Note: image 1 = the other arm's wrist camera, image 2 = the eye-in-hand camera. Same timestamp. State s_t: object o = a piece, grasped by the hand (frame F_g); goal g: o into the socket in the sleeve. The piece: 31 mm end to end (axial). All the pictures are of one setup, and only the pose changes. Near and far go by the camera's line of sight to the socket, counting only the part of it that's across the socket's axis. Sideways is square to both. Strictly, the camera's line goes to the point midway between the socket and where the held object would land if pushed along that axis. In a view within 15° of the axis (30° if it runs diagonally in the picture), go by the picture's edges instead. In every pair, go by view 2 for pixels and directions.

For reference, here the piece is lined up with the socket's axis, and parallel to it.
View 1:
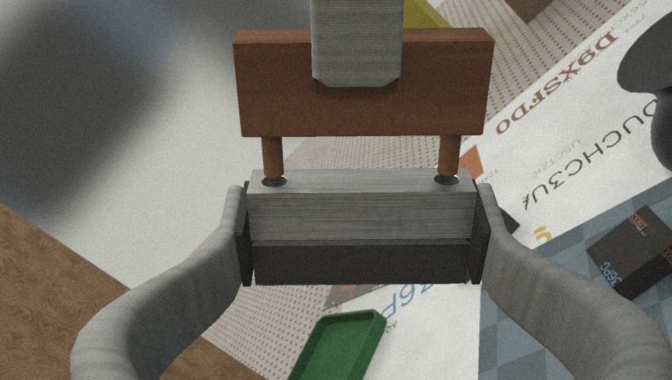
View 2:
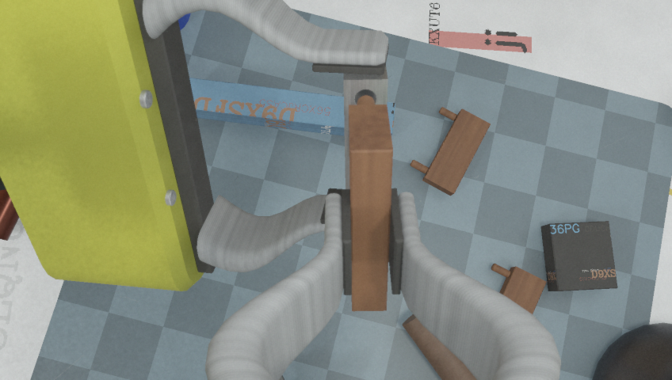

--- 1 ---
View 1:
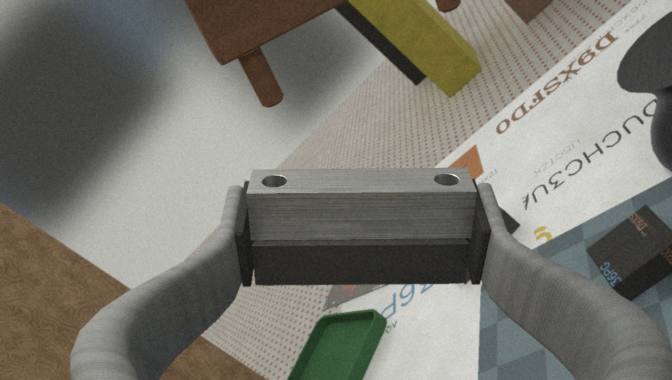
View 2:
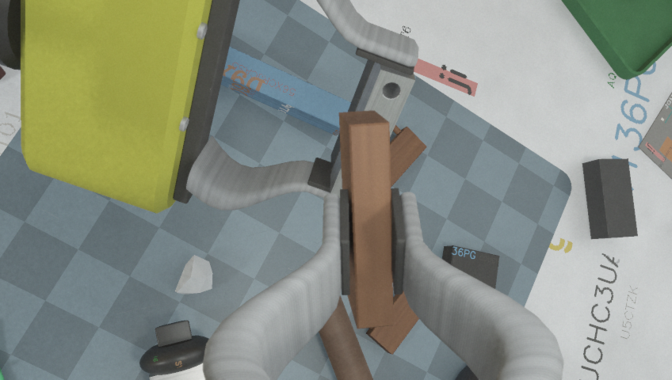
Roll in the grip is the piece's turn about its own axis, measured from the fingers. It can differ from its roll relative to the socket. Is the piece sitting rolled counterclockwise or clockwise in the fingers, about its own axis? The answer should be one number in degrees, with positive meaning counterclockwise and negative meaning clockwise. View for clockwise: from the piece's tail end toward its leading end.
1
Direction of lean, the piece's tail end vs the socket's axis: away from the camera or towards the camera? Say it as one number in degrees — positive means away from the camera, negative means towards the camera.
-21
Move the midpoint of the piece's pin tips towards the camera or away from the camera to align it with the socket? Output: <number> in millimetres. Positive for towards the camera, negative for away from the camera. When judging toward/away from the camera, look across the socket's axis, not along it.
-2.3

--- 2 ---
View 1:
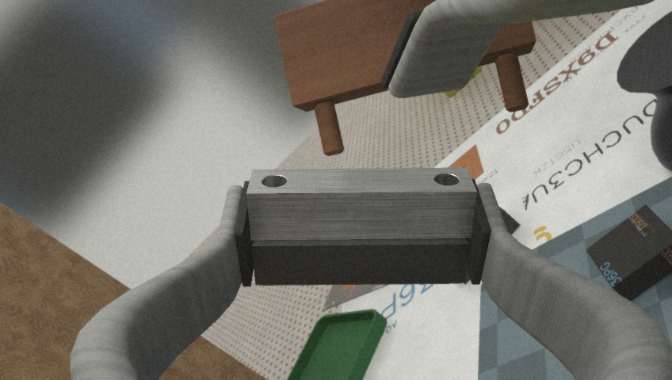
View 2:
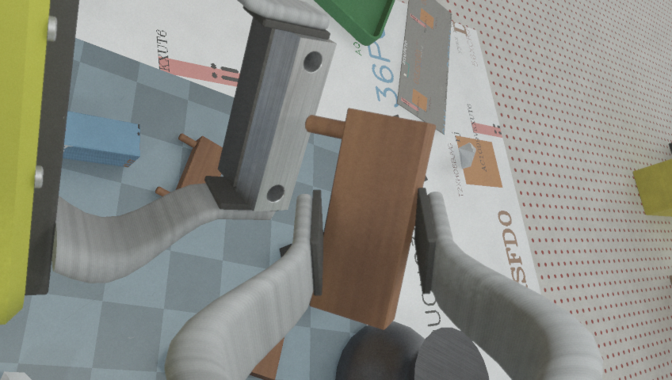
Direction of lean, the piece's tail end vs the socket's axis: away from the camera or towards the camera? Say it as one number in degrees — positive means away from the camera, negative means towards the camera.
20

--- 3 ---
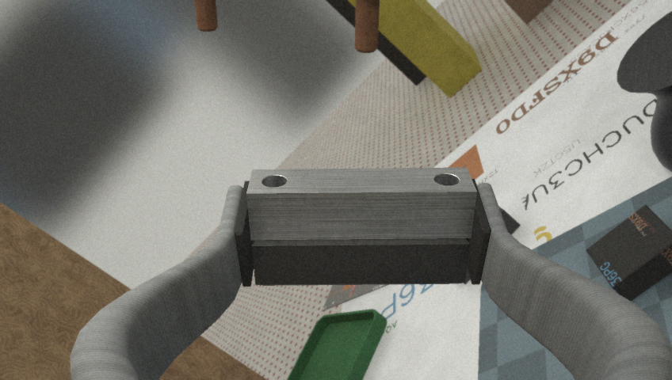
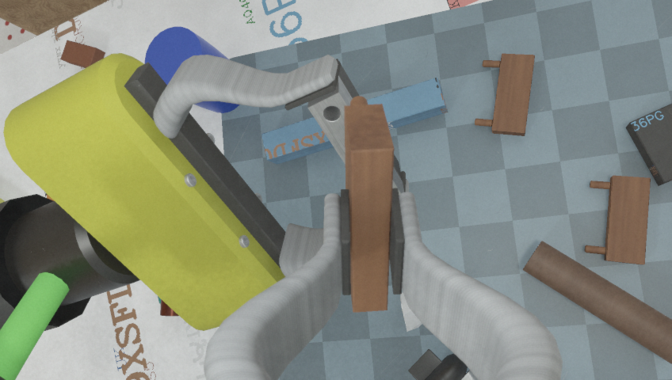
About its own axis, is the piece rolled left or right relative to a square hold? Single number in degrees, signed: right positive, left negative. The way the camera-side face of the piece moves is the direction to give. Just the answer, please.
0
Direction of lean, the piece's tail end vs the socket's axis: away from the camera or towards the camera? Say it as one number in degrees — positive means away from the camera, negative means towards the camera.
0
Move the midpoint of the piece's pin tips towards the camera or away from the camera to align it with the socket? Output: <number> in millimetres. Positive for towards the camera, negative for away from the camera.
-17.8

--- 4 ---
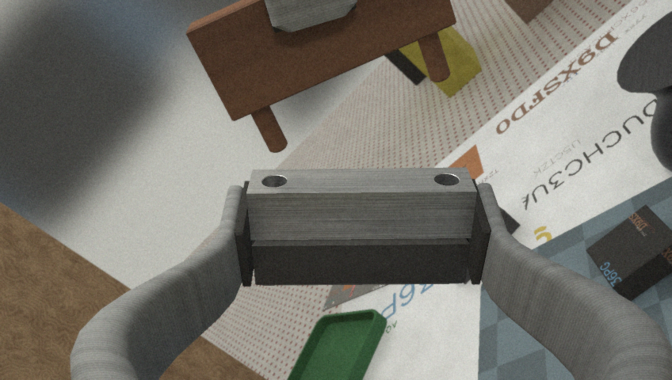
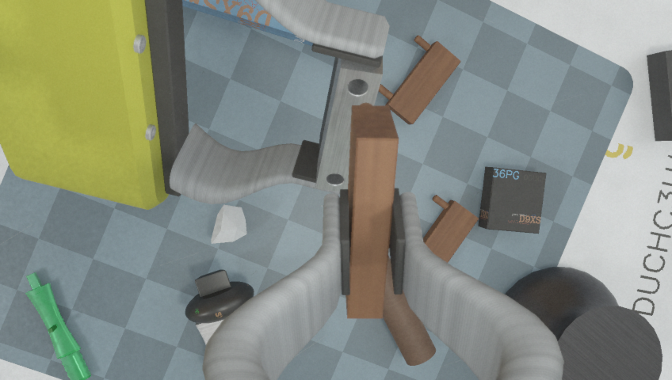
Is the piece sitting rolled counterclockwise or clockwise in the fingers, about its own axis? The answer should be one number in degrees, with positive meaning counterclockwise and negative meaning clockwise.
-3
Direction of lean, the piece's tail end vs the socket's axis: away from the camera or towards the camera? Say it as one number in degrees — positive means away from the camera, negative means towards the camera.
-21
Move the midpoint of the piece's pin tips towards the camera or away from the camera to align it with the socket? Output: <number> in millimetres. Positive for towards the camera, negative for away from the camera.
0.7
